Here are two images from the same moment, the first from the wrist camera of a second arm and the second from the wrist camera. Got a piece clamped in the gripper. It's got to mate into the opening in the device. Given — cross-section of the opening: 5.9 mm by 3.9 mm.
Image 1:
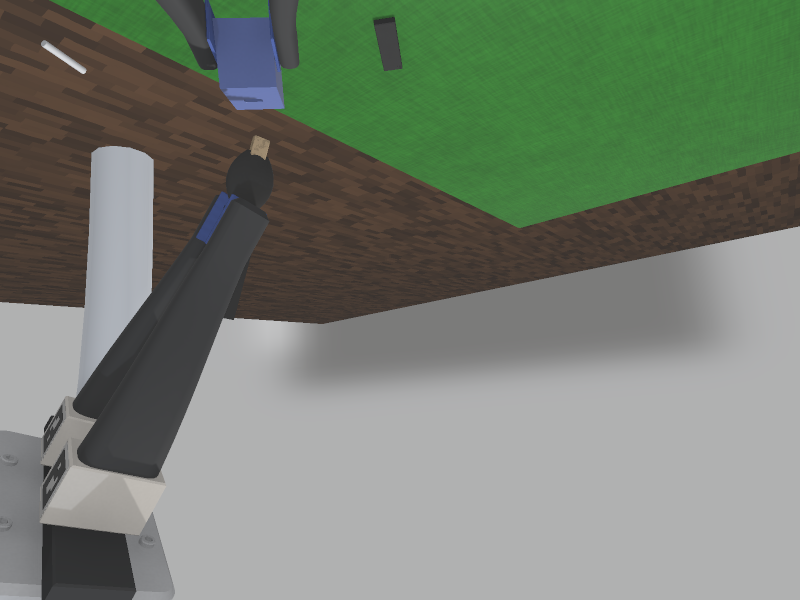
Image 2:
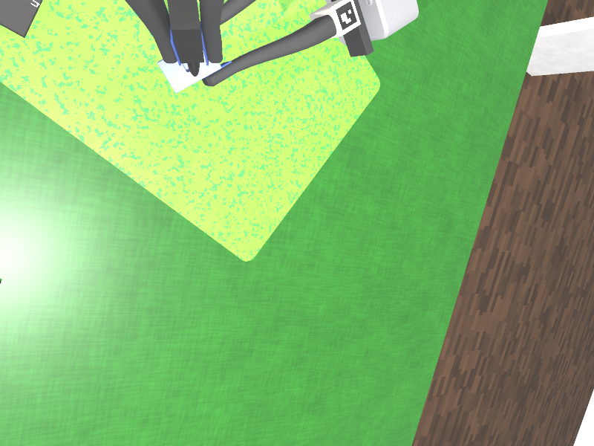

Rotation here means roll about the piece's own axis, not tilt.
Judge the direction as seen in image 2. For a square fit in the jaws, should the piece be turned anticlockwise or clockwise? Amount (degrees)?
4 deg clockwise
